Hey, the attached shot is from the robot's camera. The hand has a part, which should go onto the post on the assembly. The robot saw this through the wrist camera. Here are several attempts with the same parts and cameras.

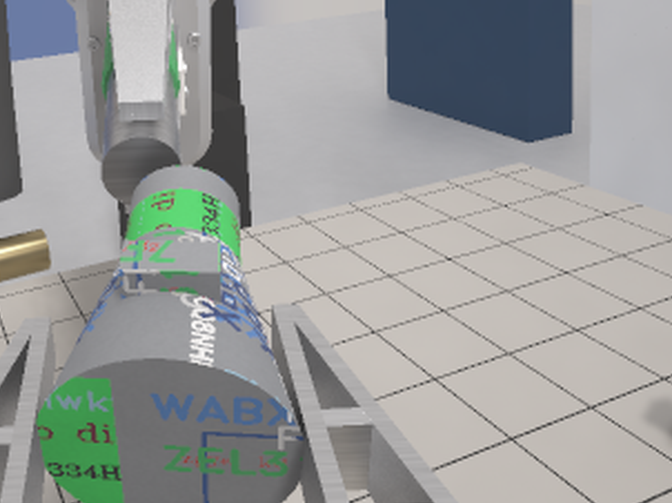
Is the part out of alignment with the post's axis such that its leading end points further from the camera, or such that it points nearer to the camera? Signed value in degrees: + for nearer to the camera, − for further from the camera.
5.5

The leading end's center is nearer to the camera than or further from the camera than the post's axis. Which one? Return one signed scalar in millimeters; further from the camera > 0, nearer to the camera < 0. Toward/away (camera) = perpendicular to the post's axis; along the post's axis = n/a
5.2

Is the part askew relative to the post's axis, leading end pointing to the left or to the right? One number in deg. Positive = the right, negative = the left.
6.1

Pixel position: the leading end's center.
(184, 207)

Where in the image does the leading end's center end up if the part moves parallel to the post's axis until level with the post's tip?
(183, 192)

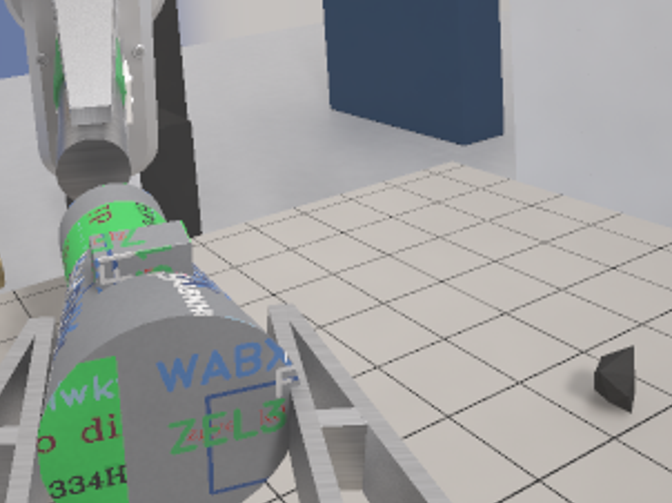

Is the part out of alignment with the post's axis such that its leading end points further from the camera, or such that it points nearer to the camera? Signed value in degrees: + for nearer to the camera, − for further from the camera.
-2.3

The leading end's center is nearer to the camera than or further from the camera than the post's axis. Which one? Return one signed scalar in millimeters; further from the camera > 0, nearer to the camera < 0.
3.5

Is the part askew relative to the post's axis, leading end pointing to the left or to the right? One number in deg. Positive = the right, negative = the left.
-7.2

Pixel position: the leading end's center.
(111, 230)

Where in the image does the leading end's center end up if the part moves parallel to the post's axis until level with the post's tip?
(108, 184)

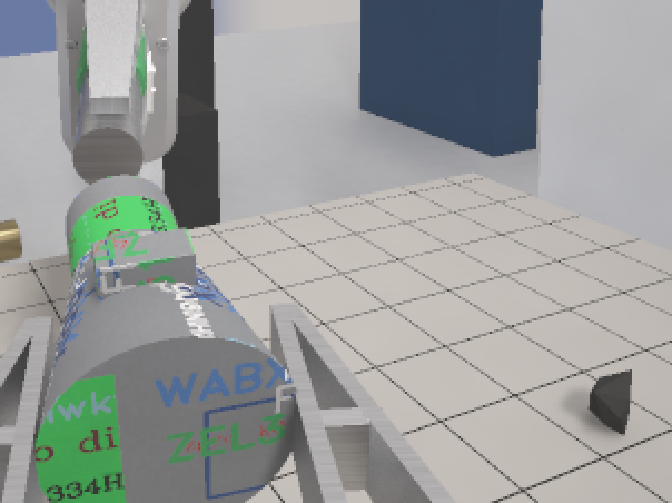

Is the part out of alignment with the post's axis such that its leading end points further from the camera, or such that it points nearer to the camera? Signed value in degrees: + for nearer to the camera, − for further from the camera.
0.5

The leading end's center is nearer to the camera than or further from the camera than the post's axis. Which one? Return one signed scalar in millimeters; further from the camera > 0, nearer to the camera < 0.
-2.5

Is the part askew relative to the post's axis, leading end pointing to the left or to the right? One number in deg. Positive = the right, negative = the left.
-9.1

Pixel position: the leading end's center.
(118, 220)

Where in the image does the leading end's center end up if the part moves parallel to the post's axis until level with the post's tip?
(120, 149)

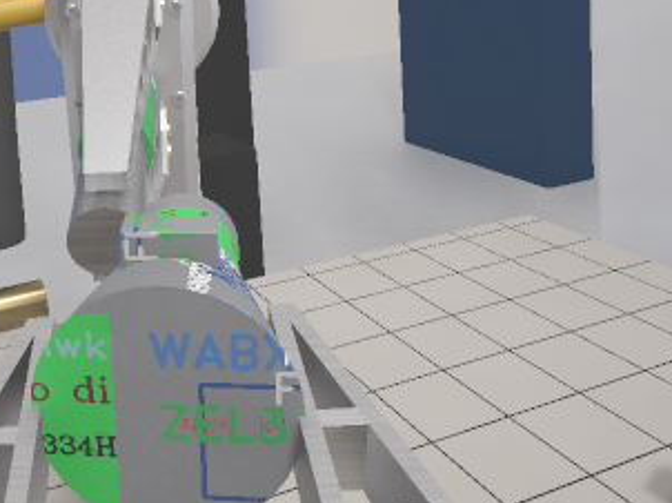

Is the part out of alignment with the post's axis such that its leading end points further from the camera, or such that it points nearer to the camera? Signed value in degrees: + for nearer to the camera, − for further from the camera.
-8.0

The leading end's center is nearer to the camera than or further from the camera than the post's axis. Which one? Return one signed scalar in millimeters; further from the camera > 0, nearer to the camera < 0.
-2.6

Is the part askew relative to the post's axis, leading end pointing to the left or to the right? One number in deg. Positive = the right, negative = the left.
5.5

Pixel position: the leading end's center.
(185, 242)

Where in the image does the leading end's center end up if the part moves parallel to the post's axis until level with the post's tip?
(184, 233)

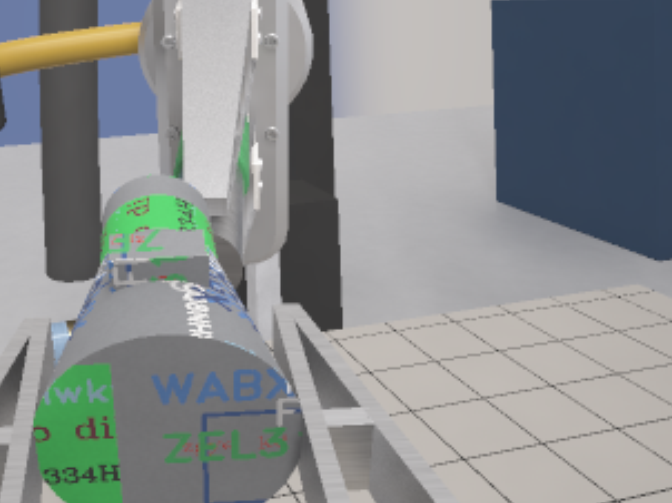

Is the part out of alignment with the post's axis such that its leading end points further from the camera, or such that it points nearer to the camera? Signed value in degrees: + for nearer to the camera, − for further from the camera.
5.0

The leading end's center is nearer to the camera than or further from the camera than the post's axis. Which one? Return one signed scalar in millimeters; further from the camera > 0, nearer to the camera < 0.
-11.8

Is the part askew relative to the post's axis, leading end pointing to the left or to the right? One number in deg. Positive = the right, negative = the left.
-9.0

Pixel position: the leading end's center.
(156, 219)

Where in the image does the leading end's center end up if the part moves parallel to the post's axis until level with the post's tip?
(158, 208)

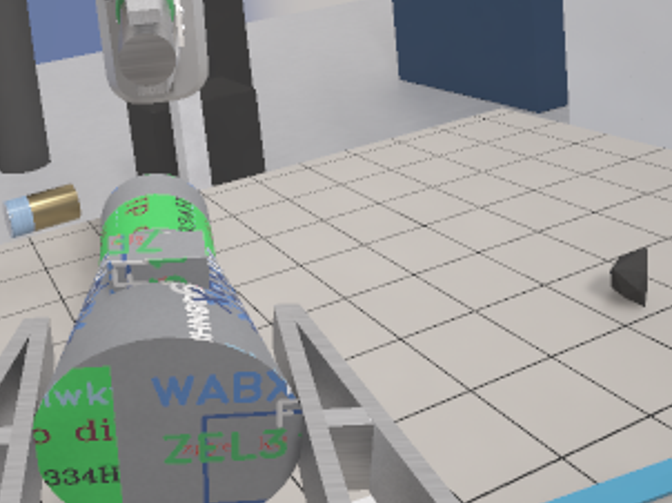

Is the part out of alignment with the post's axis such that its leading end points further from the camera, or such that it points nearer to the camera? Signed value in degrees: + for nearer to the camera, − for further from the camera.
0.7

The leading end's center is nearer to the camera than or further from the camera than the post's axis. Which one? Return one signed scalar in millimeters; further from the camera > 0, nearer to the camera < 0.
3.4

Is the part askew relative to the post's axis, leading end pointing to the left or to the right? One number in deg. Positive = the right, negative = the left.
-0.5

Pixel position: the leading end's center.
(155, 218)

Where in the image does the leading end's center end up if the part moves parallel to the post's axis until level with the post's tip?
(148, 70)
